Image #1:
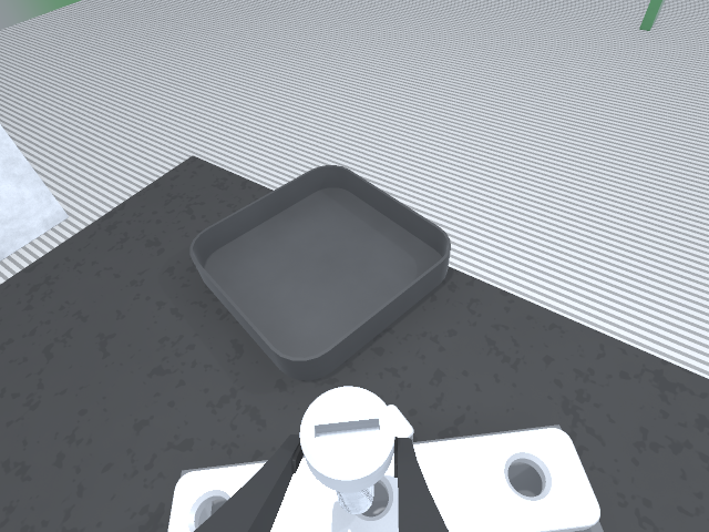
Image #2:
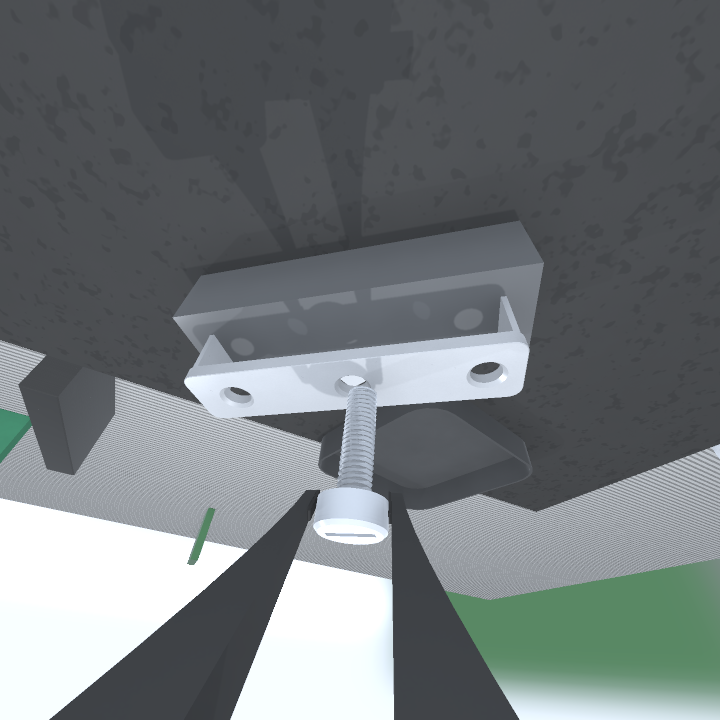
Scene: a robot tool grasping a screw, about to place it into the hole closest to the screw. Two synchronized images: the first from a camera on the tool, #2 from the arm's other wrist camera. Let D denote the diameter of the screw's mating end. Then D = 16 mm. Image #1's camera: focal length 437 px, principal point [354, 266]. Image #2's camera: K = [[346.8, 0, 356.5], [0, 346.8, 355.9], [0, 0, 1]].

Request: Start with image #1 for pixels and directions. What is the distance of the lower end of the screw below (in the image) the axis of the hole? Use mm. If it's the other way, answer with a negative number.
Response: 1.2
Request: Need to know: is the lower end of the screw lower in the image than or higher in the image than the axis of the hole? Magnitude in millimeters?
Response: lower, 1.2 mm
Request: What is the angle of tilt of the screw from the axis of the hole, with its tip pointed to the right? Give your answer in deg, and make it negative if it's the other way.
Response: -1
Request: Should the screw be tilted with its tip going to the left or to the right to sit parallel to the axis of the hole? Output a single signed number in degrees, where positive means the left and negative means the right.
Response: -1
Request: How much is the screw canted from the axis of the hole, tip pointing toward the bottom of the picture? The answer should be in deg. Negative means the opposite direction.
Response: 2
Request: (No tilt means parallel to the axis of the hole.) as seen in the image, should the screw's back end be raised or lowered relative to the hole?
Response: it should be lowered.
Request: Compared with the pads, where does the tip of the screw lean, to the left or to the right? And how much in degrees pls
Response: left, 1°
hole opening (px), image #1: [370, 495]
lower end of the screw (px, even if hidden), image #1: [355, 494]
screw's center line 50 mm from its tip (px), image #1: [350, 451]
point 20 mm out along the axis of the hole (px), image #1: [368, 482]
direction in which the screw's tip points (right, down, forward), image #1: [0.04, 0.69, 0.73]
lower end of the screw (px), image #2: [362, 394]
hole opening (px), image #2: [352, 387]
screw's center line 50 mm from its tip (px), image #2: [354, 487]
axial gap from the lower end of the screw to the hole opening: 5.8 mm
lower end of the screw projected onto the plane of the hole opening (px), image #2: [363, 385]
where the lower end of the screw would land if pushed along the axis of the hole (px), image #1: [356, 498]
